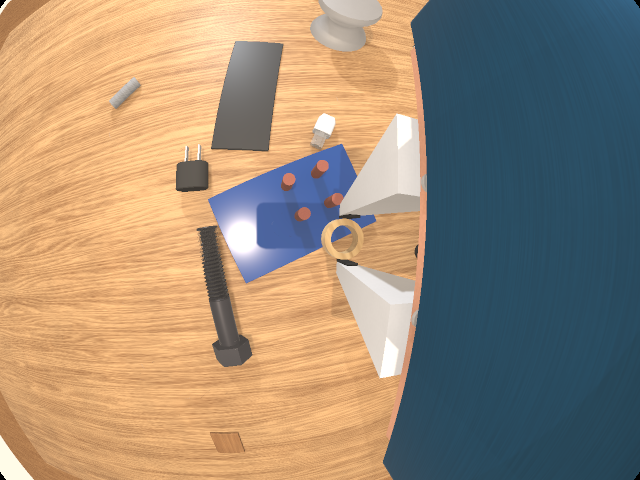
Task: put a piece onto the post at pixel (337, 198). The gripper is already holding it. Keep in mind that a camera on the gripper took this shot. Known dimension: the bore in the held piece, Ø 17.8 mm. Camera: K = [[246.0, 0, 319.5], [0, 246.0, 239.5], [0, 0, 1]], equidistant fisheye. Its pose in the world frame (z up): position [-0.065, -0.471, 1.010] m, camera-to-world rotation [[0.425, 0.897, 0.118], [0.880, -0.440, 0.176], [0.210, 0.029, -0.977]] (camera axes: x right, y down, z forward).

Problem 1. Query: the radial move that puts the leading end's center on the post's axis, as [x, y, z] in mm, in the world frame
[-24.4, 21.6, 0.0]
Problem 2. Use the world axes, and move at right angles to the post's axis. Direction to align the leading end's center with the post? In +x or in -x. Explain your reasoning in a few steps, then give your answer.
Move down in the image ≈ -28.6 mm, along [0.97, -0.22, 0.00]
Move away from the camera ≈ 15.6 mm, along [0.22, 0.97, 0.00]
x: -28.6 × 0.97 + 15.6 × 0.22 = -24.3 mm
Final answer: -x
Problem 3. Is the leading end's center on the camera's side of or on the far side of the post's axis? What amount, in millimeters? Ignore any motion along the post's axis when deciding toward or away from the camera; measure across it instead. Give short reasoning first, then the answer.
Leading end at [339, 238], post at [337, 198]
Gap along the axis ≈ 35.0 mm
Pushed straight on, it lands at [327, 237]
Its miss has a component of 18.8 px towards the camera
Scale that way ≈ 1.2 px/mm
Offset = 18.8 / 1.2 = 15.7 mm
Final answer: Camera's side, 15.7 mm
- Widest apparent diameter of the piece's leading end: 38 px
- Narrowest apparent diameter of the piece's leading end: 36 px
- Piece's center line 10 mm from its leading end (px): [344, 239]
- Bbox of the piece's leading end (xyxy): [321, 219, 357, 257]
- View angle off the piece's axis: 17°
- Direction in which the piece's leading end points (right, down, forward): [-0.22, -0.04, 0.98]
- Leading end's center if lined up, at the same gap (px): [352, 192]
